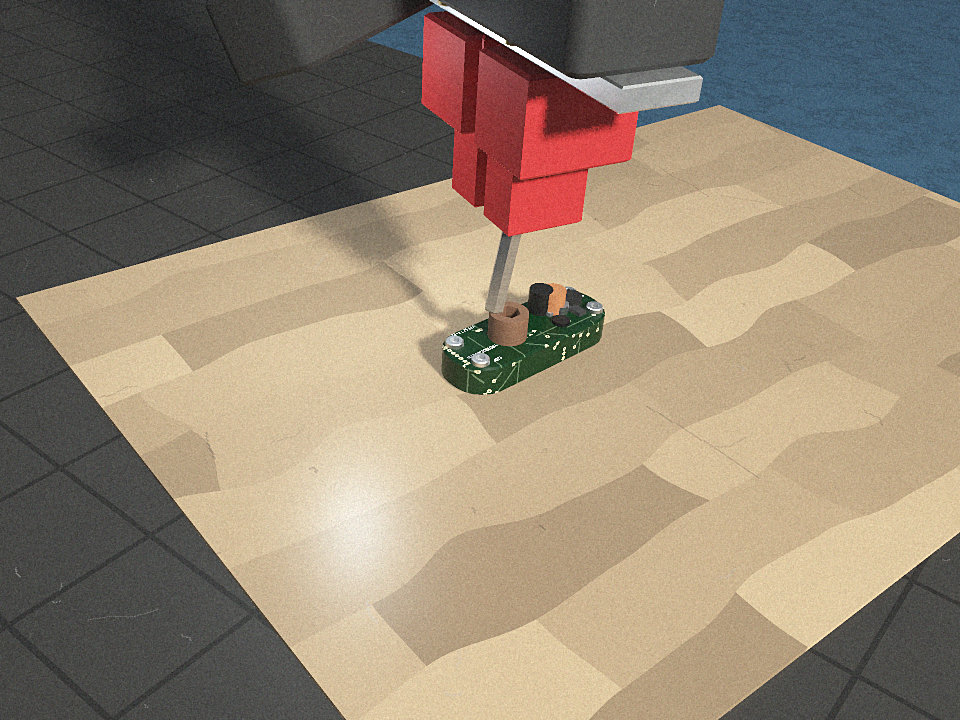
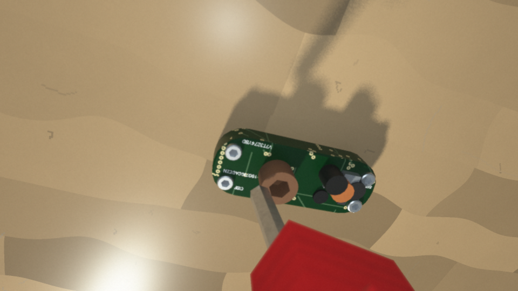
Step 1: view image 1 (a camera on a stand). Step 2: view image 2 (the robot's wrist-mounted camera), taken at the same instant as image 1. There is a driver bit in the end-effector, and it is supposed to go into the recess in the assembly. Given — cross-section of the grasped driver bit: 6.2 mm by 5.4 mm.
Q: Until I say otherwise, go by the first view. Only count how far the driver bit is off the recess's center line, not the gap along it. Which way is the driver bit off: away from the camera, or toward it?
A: toward
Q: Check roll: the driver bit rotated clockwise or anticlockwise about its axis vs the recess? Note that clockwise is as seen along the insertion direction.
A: Clockwise
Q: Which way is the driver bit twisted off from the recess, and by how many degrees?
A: Clockwise, 13°
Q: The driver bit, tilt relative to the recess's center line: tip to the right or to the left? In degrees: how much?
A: Left, 8 deg
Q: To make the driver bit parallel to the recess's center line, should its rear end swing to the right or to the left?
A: Left
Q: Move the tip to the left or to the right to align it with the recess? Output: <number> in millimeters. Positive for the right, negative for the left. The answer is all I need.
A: 5
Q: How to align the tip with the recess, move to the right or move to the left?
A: Right
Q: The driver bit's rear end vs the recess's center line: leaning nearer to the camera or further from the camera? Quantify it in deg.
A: Further, 5 deg
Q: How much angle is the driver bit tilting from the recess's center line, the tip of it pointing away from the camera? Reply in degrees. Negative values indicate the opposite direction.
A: -5
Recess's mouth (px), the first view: [509, 311]
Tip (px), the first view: [493, 309]
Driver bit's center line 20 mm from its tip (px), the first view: [508, 248]
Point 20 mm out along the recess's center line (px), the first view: [514, 253]
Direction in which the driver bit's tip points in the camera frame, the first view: [-0.20, 0.85, 0.49]
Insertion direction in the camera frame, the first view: [-0.06, 0.82, 0.57]
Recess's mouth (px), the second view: [279, 189]
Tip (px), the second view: [258, 192]
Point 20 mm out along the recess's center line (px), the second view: [293, 233]
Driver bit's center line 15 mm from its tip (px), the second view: [273, 229]
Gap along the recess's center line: 4 mm
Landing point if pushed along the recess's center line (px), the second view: [257, 186]
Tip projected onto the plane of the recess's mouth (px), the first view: [492, 319]
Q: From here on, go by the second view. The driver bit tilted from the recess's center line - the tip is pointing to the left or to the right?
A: Left
